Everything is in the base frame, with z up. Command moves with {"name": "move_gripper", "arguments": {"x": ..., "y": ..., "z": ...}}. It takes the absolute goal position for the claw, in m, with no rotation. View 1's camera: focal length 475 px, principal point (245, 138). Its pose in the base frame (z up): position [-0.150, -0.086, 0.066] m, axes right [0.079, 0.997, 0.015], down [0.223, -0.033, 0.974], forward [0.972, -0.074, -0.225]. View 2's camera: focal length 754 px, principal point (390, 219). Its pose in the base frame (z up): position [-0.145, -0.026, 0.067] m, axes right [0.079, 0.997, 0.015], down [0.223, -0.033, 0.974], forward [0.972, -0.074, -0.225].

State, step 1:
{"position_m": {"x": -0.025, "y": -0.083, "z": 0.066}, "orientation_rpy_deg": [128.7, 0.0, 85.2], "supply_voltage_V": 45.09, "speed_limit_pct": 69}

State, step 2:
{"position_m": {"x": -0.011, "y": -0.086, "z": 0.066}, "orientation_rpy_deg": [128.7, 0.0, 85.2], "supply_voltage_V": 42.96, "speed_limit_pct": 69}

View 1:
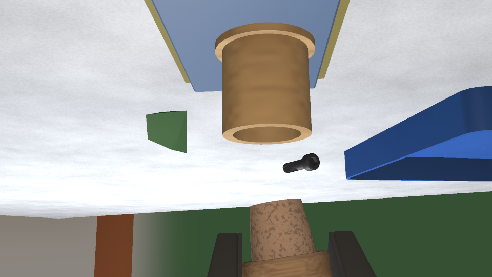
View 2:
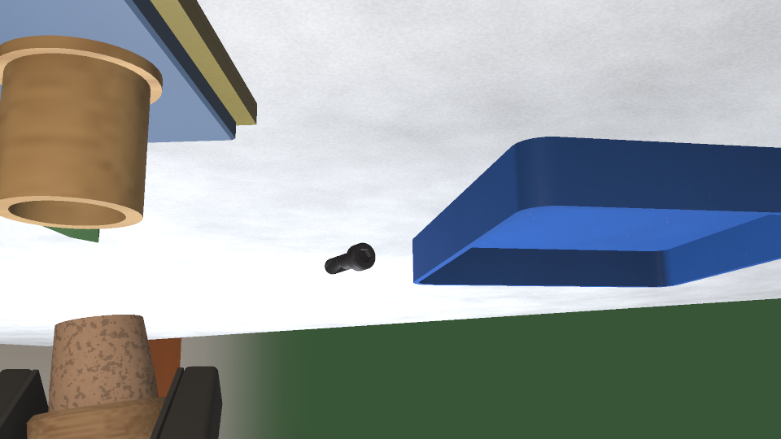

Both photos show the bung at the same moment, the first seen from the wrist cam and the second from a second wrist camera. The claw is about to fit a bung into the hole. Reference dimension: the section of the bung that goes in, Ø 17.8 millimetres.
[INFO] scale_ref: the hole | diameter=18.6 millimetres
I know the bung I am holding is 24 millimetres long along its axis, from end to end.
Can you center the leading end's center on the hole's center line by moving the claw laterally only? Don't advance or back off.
{"name": "move_gripper", "arguments": {"x": -0.022, "y": -0.088, "z": 0.066}}
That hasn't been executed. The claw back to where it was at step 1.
{"name": "move_gripper", "arguments": {"x": -0.025, "y": -0.083, "z": 0.066}}
